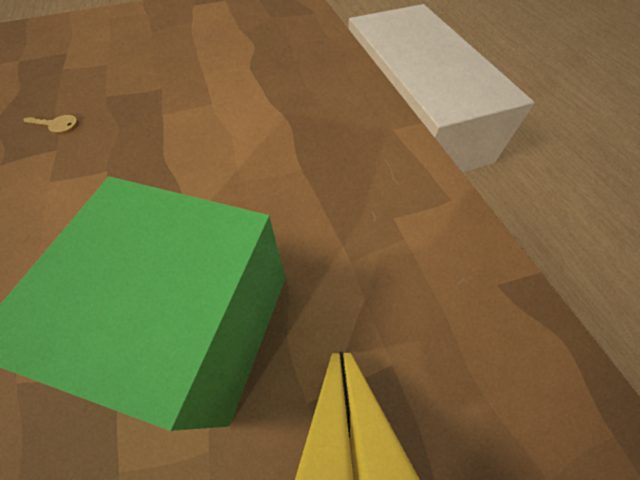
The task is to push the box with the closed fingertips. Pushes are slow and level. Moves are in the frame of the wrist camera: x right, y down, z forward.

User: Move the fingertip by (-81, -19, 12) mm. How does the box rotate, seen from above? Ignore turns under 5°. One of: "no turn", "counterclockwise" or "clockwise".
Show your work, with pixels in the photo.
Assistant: The push goes from (341, 362) to (190, 318).
In the photo, it goes mostly left.
The center of mass is at (170, 304). Projected to the push's height, it's at (187, 317).
The push's line passes through the center of mass.
Pushing left, through the center of mass, slides it with almost no turn.
Answer: no turn

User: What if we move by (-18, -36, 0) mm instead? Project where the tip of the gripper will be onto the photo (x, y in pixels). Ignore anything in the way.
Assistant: (305, 289)
